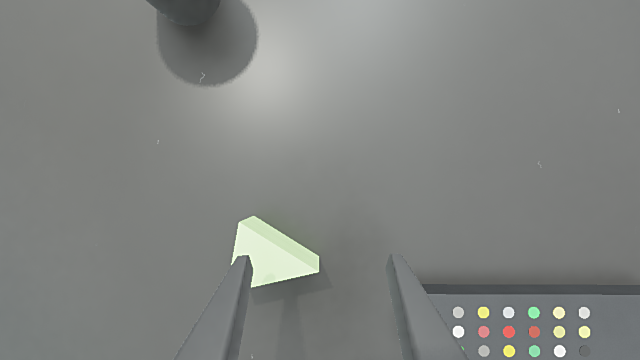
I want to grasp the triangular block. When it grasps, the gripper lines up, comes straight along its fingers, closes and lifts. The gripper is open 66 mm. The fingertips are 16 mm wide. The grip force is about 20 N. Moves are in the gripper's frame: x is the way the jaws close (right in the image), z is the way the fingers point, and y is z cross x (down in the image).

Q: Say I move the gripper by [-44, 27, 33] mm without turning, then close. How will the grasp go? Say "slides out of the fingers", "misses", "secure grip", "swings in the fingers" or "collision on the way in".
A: collision on the way in

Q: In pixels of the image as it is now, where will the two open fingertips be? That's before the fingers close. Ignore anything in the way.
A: [197, 239] and [301, 238]

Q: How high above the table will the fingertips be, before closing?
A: 19 mm

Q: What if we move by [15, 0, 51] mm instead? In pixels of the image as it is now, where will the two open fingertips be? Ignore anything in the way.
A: [289, 187] and [396, 186]

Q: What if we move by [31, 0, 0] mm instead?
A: [314, 261] and [450, 260]
